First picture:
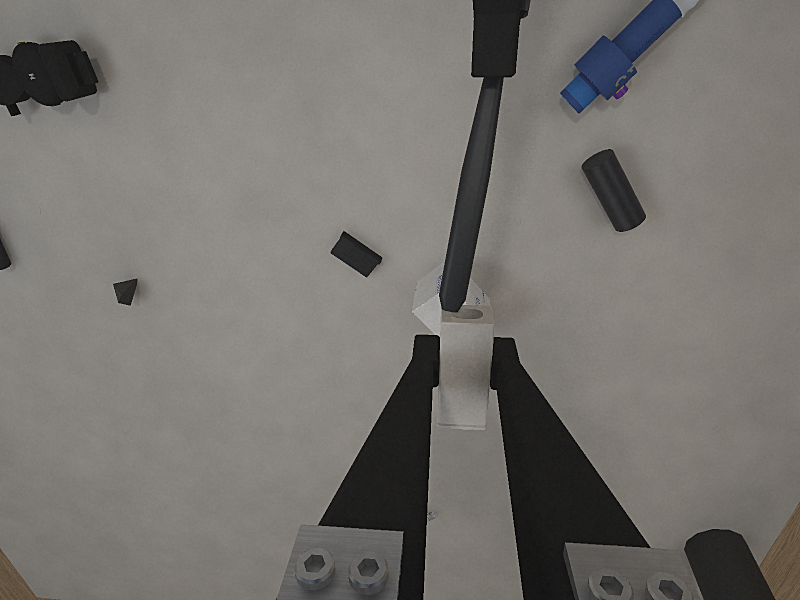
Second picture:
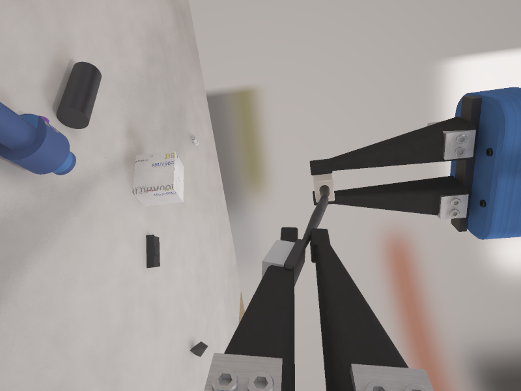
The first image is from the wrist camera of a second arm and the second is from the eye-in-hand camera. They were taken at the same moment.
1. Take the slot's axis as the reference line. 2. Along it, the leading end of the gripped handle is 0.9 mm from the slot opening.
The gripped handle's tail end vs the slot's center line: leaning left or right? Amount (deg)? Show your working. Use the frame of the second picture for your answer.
Leading end at (325, 199)
50 mm back along its center line: (312, 225)
If it were straight, that would be at (333, 237)
The difference has a component of 17.7 px left
At about 1.89 px/mm, that's 17.7 / 1.89 = 9.4 mm
Its tail end leans asin(9.4 / 50) = 11° that way, so its leading end points right
Answer: Left, 11 deg

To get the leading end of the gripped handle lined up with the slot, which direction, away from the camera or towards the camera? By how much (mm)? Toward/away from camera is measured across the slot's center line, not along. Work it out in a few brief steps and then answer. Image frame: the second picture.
The second picture: leading end at (325, 199), slot at (324, 191)
The first picture: leading end at (449, 310), slot at (467, 313)
Let g be the gap along the axis, d the offset away from the second picture's camera, and s the offset to the right in the second picture
s ≈ -0.7 mm
In the second picture it looks 5.0 mm out along the axis: 0.4 g + 0.92 d = 5.0
In the first picture it looks 0.7 mm out along the axis: 0.89 g - 0.08 d - 0.44 s = 0.7
Solving: g = 0.9 mm, d = 5.0 mm
Answer: Towards, 5.0 mm

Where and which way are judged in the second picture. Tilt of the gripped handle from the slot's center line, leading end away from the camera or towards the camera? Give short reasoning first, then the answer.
Leading end at (325, 199)
50 mm back along its center line: (312, 225)
If it were straight, that would be at (333, 237)
The difference has a component of 13.8 px towards the camera
At about 1.62 px/mm, that's 13.8 / 1.62 = 8.5 mm
Its tail end leans asin(8.5 / 50) = 10° that way, so its leading end points away from the camera
Answer: Away

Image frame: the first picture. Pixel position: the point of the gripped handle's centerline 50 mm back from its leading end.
(482, 134)

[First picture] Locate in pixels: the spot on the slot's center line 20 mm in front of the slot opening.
(470, 249)

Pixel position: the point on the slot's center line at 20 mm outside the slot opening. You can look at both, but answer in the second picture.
(327, 204)

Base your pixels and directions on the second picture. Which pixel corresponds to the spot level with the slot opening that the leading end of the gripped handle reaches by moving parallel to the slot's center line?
(325, 198)

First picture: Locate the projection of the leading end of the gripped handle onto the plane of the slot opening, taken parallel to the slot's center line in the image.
(449, 313)

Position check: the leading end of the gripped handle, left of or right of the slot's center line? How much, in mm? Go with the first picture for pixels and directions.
Left, 5.1 mm

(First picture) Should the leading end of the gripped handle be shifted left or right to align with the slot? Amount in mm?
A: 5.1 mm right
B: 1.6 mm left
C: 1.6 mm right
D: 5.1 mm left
A

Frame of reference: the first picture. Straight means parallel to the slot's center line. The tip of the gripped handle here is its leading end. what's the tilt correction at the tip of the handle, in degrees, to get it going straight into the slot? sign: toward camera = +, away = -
-12°

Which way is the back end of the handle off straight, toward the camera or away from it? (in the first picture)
Away from the camera, by 12°.

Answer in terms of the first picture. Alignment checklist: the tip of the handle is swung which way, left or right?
left

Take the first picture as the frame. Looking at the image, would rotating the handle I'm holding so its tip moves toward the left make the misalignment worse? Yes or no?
Yes
